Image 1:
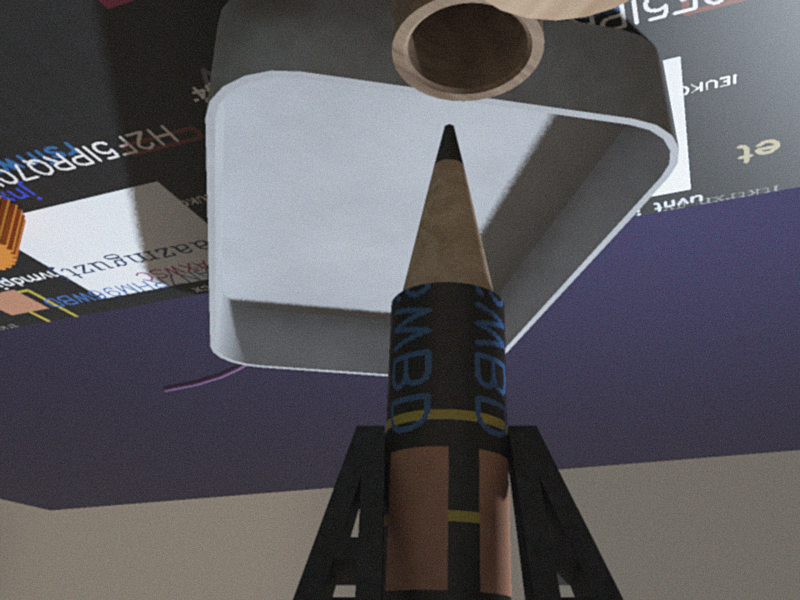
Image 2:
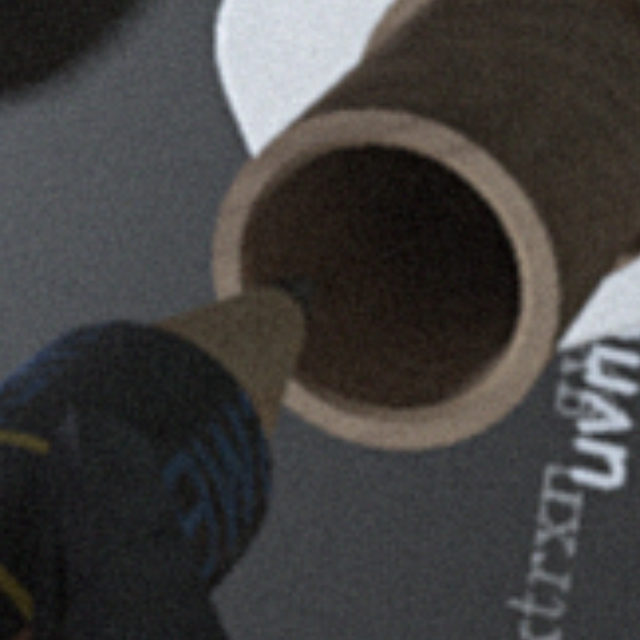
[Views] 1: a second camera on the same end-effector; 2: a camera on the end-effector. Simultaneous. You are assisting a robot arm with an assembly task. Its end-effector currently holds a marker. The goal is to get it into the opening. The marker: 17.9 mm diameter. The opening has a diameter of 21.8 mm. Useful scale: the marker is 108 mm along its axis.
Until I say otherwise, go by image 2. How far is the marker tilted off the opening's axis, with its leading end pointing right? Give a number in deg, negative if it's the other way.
-1
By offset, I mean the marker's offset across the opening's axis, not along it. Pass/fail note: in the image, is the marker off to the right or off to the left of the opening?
Off to the left
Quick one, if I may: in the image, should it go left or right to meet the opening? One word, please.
right
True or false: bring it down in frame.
True
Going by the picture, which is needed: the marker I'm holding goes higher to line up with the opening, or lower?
lower
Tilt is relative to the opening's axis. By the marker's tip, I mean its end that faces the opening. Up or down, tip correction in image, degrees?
Up 2°
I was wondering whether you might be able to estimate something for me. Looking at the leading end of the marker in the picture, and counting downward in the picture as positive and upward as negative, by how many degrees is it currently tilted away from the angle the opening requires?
+2°
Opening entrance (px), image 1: [467, 51]
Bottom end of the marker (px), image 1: [449, 127]
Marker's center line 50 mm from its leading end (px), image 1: [446, 396]
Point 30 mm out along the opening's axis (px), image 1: [474, 191]
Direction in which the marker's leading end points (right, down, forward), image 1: [0.03, -0.91, 0.42]
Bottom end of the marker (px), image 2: [306, 285]
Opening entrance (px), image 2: [381, 281]
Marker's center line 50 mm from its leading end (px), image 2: [45, 549]
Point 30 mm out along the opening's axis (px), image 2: [251, 427]
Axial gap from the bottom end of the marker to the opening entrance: 1.4 cm
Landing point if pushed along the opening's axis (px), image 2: [365, 222]
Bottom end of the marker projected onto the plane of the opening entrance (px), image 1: [447, 64]
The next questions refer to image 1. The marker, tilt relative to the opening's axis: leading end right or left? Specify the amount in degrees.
Right, 2 deg
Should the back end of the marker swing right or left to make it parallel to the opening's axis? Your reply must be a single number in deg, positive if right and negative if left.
2
